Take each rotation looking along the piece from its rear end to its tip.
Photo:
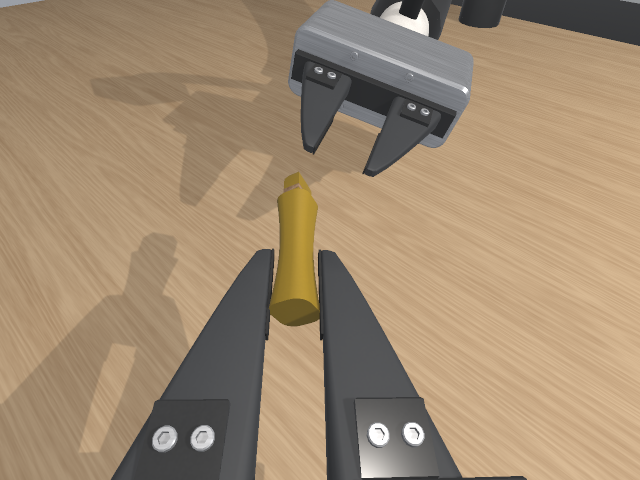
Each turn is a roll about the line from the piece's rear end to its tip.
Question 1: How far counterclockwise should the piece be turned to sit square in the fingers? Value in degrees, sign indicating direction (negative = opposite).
-29

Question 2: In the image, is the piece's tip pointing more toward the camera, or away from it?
away

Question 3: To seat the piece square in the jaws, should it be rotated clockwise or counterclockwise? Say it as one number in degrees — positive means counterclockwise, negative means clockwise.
-29
